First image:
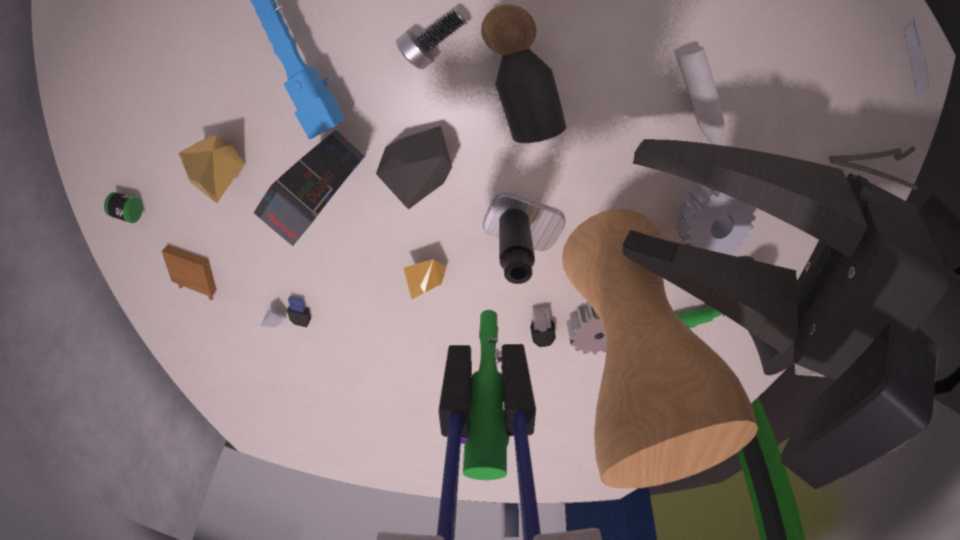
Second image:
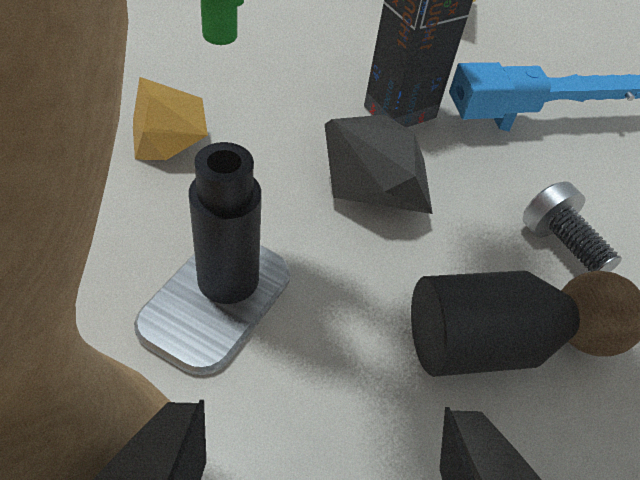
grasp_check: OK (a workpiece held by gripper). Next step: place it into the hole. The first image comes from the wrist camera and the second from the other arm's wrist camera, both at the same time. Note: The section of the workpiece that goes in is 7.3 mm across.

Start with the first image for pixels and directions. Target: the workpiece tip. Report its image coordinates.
[488, 315]
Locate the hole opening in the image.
[518, 273]
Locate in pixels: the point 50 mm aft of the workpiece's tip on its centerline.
[486, 425]
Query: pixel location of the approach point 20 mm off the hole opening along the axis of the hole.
[520, 304]
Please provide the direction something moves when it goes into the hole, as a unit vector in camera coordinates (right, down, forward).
[0.04, -0.63, 0.77]
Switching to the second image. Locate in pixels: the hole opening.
[224, 161]
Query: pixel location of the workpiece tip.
[220, 35]
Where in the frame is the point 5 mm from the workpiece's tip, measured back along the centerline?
[219, 13]
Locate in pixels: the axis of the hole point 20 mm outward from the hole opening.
[221, 87]
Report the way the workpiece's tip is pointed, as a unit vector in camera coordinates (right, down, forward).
[-0.10, 0.63, 0.77]
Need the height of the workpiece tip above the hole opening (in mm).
23.1 mm
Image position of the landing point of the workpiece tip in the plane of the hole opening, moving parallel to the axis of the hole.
[223, 122]
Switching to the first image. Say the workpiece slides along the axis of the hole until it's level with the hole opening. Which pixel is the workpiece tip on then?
[489, 279]
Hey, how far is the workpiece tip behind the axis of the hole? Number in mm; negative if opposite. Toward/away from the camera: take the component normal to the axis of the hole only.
3.2
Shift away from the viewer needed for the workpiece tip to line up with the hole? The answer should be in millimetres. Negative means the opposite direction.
-3.2
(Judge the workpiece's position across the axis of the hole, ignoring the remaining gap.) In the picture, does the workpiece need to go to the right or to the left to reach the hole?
It needs to go to the right.
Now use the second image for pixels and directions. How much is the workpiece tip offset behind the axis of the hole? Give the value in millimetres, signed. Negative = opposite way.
13.6
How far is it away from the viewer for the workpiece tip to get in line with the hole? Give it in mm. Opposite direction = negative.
-13.6
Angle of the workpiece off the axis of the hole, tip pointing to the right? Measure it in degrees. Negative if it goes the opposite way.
0.0
